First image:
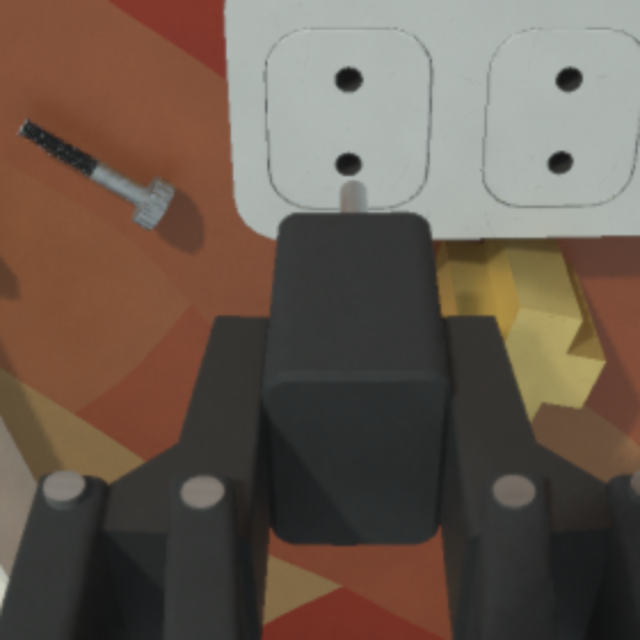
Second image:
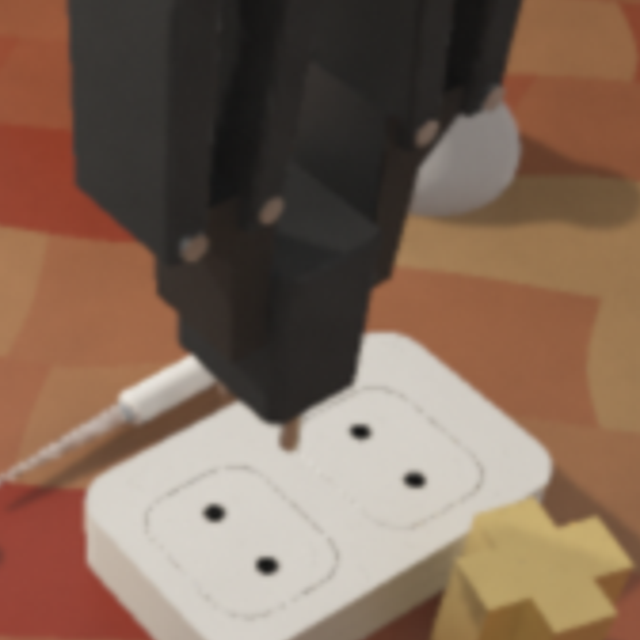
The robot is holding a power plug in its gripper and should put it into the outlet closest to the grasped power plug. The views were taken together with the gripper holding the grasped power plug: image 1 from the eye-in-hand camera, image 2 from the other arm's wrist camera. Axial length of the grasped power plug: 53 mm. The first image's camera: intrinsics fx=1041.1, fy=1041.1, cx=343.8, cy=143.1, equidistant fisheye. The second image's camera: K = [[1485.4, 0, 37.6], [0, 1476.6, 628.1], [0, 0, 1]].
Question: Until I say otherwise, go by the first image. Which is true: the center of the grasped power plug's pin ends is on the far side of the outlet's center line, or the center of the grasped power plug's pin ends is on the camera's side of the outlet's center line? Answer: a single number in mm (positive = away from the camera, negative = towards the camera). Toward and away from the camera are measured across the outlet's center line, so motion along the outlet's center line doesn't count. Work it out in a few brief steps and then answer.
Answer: The first image: leading end at [353, 239], outlet at [348, 123]
The second image: leading end at [258, 418], outlet at [240, 539]
Let g be the gap along the axis, d the offset away from the first image's camera, and s the offset to the right in the first image
s ≈ 0.0 mm
In the first image it looks 19.3 mm out along the axis: 0.46 g + 0.89 d = 19.3
In the second image it looks 25.1 mm out along the axis: 0.64 g - 0.54 d + 0.55 s = 25.1
Solving: g = 40.1 mm, d = 1.0 mm
Final answer: 1.0
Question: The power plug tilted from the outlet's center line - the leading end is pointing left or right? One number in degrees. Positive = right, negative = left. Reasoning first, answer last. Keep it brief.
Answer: Leading end at [353, 239]
50 mm back along its center line: [355, 454]
If it were straight, that would be at [361, 454]
The difference has a component of 5.2 px left
At about 7.83 px/mm, that's 5.2 / 7.83 = 0.7 mm
Its tail end leans asin(0.7 / 50) = 1° that way, so its leading end points right
Final answer: 1
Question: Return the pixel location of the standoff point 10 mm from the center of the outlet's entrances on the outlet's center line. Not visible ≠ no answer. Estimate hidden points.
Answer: [349, 147]
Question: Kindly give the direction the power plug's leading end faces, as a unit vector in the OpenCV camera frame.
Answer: [0.00, -0.48, 0.88]
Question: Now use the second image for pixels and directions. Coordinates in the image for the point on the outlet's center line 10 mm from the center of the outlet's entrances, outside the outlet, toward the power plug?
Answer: [243, 510]
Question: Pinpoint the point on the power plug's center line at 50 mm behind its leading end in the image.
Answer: [279, 223]
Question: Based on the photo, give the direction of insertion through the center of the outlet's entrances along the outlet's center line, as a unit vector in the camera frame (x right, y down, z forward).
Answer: [0.03, 0.58, 0.81]
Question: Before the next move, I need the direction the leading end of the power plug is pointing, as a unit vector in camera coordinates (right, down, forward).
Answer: [0.05, 0.58, 0.81]
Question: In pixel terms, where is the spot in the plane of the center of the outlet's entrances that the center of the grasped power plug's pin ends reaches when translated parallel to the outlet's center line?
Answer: [243, 541]
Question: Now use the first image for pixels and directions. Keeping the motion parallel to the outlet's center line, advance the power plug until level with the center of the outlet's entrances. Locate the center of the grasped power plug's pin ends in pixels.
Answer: [349, 127]
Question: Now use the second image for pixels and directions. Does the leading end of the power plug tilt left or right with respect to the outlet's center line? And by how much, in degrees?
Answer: Right, 1 degree
